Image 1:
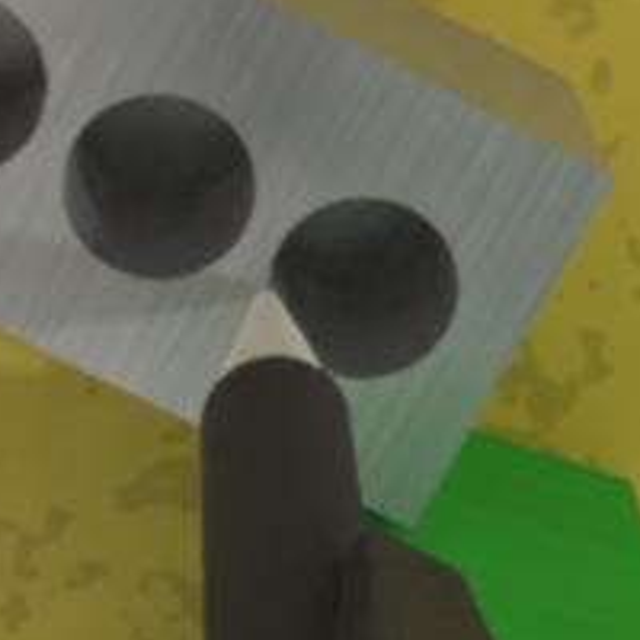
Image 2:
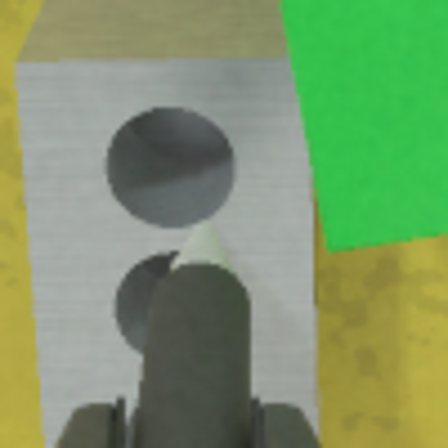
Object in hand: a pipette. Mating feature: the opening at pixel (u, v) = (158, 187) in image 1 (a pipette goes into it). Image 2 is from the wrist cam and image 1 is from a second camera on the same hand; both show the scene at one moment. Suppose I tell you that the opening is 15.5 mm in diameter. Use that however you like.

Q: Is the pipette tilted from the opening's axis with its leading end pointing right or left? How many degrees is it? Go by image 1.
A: 1° left
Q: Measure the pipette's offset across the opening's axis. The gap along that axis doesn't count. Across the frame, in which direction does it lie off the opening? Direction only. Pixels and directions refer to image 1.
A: right
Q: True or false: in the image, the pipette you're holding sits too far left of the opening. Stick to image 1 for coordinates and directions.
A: False
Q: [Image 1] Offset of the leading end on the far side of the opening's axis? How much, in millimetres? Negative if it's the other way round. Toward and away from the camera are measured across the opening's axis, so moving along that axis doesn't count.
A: 8.5
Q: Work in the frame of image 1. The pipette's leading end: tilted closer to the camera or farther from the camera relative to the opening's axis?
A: closer
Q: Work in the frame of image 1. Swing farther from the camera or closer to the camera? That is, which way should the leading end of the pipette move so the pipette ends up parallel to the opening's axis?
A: farther
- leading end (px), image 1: (266, 301)
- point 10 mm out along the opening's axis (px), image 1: (155, 225)
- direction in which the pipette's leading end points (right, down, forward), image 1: [-0.05, -0.34, 0.94]
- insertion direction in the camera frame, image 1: [-0.03, -0.29, 0.96]
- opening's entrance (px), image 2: (177, 309)
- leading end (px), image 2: (204, 228)
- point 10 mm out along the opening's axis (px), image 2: (171, 347)
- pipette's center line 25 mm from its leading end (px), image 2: (199, 313)
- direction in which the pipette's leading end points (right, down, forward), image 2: [0.03, -0.30, 0.95]
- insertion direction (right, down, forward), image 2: [0.06, -0.34, 0.94]
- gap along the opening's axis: 2.1 mm
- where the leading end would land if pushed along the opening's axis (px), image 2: (205, 221)
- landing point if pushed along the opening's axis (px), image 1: (265, 292)
